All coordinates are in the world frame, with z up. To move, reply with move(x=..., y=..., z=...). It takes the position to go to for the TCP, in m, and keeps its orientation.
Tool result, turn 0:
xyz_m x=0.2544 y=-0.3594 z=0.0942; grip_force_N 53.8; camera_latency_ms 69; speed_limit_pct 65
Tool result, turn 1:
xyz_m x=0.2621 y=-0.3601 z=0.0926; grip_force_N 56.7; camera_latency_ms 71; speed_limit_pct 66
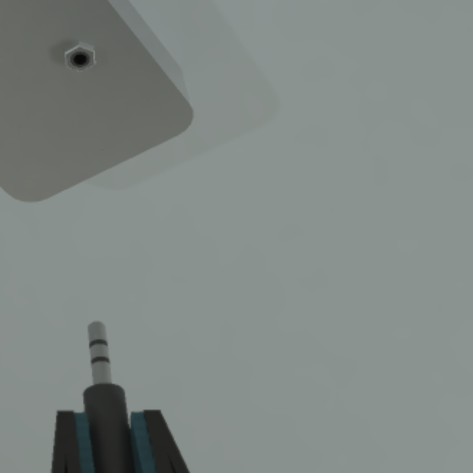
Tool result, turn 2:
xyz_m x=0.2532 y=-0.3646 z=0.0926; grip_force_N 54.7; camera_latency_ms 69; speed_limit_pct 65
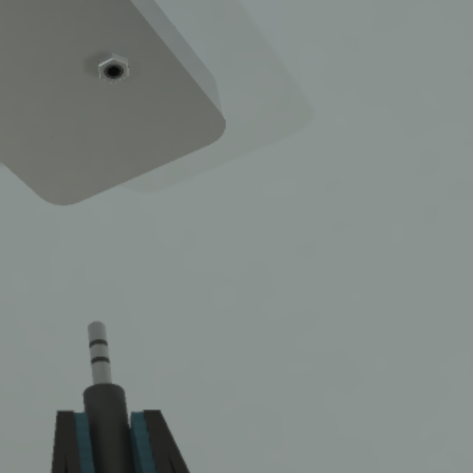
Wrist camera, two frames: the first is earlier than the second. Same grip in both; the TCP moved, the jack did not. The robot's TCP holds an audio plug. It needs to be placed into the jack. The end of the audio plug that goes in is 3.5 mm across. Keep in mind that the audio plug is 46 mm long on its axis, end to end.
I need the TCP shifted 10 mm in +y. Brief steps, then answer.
Now at x=0.2532 y=-0.3646 z=0.0926
Move by x=0.0000 y=0.0100 z=0.0000
x: 0.2532 + 0.0000 = 0.2532
y: -0.3646 + 0.0100 = -0.3546
z: 0.0926 + 0.0000 = 0.0926
Final answer: move(x=0.2532, y=-0.3546, z=0.0926)
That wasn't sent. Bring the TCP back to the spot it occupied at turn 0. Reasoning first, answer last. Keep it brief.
Now at x=0.2532 y=-0.3646 z=0.0926
Move by x=0.0012 y=0.0052 z=0.0016
x: 0.2532 + 0.0012 = 0.2544
y: -0.3646 + 0.0052 = -0.3594
z: 0.0926 + 0.0016 = 0.0942
Final answer: move(x=0.2544, y=-0.3594, z=0.0942)
